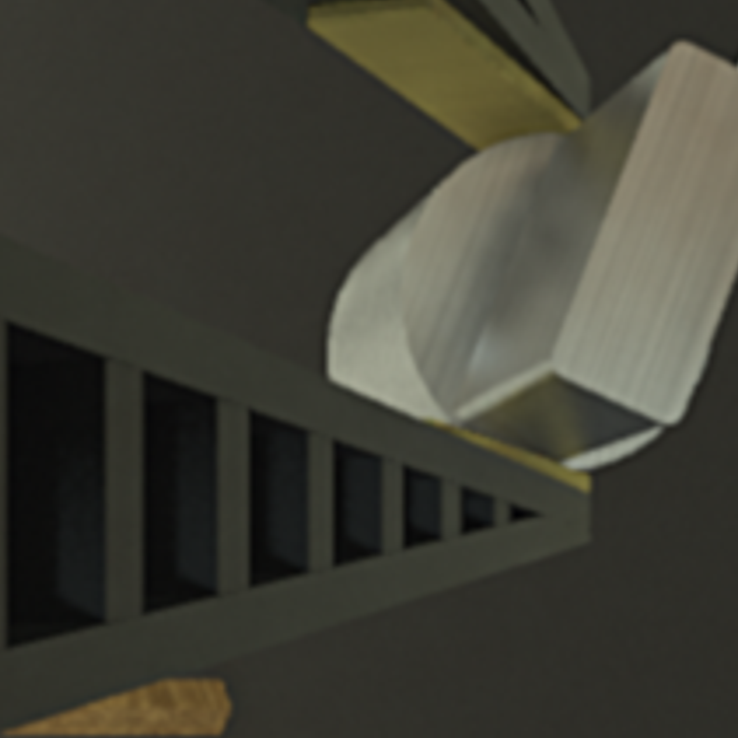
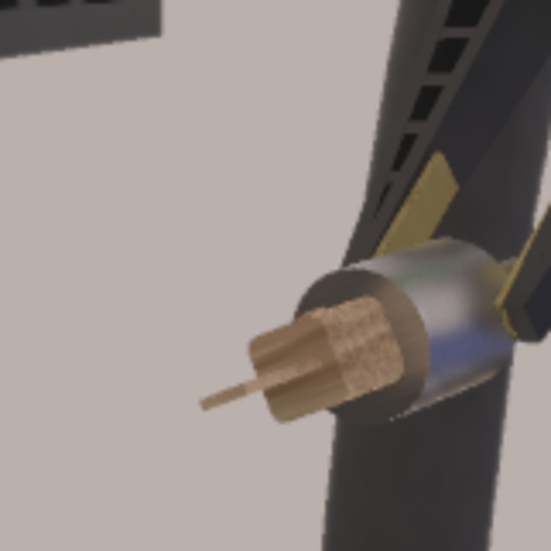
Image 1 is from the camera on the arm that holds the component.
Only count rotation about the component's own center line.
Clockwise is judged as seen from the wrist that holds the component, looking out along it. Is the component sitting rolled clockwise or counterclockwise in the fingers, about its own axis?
Clockwise
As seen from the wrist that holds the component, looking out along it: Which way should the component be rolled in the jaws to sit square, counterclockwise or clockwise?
Counterclockwise
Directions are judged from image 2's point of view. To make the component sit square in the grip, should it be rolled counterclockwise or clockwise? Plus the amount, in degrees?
22° clockwise
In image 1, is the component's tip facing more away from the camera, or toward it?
Away
